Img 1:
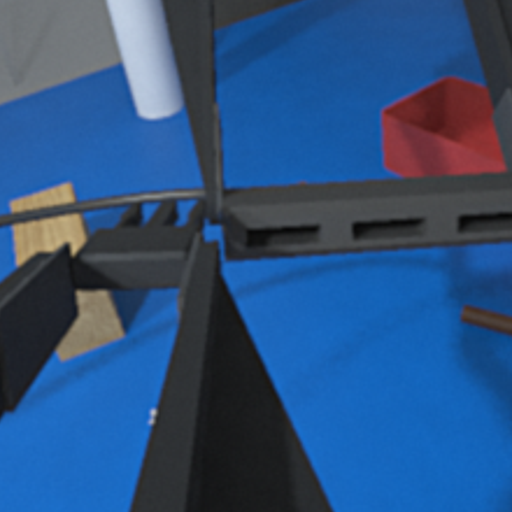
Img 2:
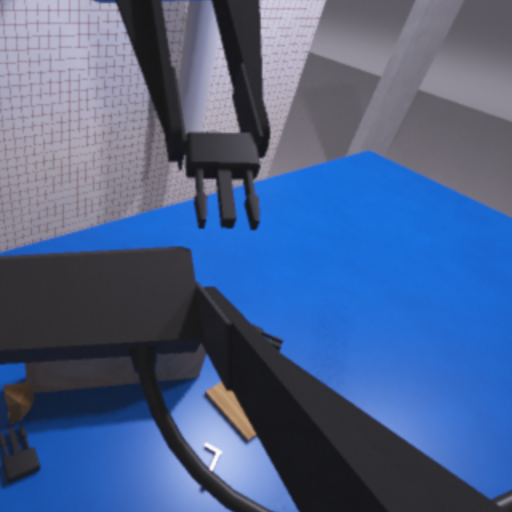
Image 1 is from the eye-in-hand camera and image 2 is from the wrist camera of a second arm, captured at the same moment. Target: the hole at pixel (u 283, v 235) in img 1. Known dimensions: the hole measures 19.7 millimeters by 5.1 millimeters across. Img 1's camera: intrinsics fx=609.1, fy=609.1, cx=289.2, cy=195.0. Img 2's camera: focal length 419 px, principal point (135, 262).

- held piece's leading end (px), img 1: (170, 209)
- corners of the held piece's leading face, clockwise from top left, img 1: (134, 201), (205, 198), (207, 216), (136, 219)
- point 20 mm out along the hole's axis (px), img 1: (289, 259)
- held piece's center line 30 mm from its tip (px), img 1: (139, 259)
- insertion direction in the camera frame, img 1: [-0.07, -0.20, 0.98]
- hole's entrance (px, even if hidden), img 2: (136, 256)
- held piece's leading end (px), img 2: (228, 224)
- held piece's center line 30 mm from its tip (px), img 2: (220, 153)
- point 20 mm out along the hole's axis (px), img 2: (132, 202)
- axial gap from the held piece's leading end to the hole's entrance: 0.39 cm
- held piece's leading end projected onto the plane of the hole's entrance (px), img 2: (231, 236)
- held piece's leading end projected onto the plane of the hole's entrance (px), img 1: (172, 205)

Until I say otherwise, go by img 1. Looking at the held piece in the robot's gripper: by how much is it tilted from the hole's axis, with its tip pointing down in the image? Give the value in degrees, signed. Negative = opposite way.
-6

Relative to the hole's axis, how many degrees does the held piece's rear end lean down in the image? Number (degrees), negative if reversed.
6

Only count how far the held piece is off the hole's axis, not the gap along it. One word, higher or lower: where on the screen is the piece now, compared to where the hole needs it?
higher

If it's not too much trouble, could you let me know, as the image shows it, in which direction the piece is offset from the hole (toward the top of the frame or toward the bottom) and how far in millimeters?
Toward the top of the frame, 8.3 mm

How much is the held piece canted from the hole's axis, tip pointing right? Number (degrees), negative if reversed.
5

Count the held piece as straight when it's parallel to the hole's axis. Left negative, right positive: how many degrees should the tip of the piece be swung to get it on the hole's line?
-5°
